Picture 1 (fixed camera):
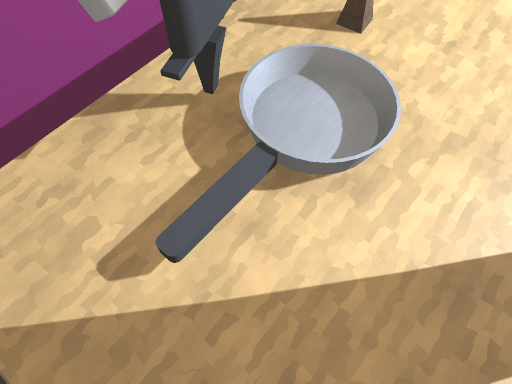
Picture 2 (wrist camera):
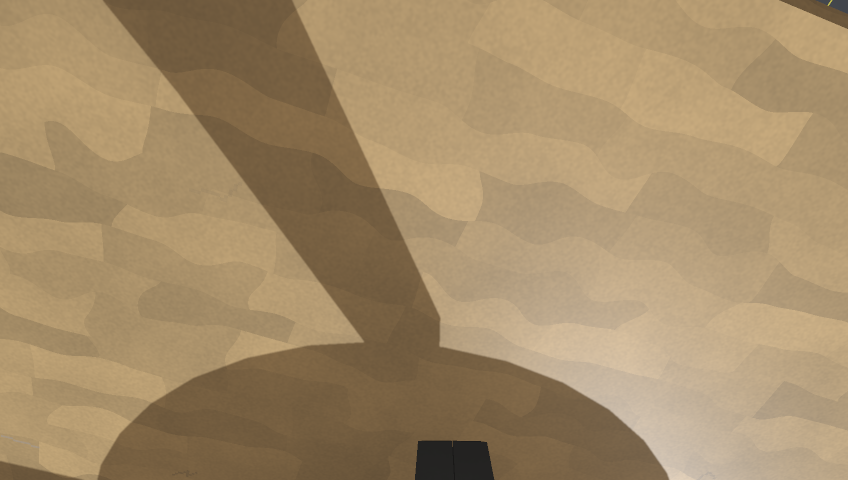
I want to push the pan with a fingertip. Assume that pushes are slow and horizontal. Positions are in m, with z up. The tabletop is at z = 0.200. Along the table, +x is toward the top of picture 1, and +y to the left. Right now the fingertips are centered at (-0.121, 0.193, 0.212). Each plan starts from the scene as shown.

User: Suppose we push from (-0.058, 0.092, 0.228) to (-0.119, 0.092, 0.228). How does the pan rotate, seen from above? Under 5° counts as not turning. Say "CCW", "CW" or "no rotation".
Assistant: no rotation

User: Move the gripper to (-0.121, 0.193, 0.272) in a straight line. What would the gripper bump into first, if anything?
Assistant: Nothing

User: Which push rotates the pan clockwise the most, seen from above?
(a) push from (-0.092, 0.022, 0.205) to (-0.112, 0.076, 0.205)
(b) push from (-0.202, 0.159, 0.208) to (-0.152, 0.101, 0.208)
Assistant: (b)

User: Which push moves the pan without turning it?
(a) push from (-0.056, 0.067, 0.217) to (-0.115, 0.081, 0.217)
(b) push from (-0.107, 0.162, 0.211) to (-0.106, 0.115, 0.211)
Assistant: (a)

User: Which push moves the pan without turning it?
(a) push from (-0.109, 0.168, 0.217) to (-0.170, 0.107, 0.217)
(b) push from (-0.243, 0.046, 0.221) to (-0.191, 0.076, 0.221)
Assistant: (b)

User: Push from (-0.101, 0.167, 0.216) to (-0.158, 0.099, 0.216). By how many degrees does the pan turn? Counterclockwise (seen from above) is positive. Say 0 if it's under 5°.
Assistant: 0

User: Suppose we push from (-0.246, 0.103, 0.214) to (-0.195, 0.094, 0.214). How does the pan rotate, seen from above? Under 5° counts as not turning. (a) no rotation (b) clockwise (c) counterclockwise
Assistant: a

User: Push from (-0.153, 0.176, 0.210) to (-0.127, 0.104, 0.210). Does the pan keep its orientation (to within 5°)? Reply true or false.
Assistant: false

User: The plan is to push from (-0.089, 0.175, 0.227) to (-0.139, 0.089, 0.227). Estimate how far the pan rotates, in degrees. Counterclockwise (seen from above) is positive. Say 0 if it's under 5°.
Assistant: -13

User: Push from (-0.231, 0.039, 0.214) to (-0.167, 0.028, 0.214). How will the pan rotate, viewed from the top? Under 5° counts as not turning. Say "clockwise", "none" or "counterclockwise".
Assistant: counterclockwise

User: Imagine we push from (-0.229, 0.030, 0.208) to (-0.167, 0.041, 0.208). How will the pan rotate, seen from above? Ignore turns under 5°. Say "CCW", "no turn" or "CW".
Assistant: CCW
